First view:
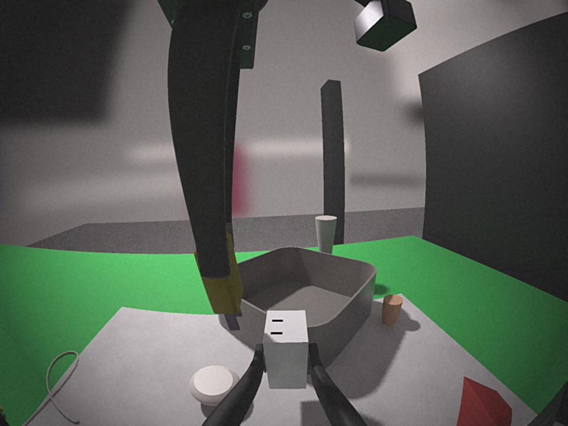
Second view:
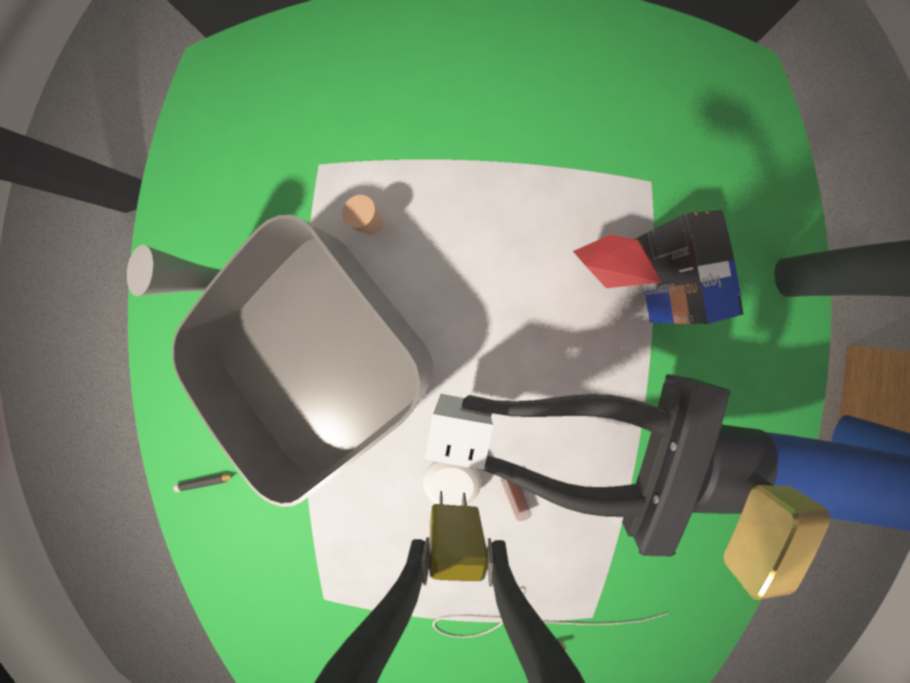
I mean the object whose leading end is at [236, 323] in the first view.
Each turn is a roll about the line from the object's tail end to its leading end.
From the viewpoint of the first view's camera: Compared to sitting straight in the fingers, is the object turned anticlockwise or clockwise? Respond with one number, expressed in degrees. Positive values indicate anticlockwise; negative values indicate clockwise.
-8
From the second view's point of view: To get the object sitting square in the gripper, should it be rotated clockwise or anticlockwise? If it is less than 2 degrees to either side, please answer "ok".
anticlockwise
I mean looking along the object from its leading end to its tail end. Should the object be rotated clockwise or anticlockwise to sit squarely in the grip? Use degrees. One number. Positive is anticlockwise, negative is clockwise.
-8
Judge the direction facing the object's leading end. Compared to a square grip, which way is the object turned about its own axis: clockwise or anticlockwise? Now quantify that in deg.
8 degrees anticlockwise
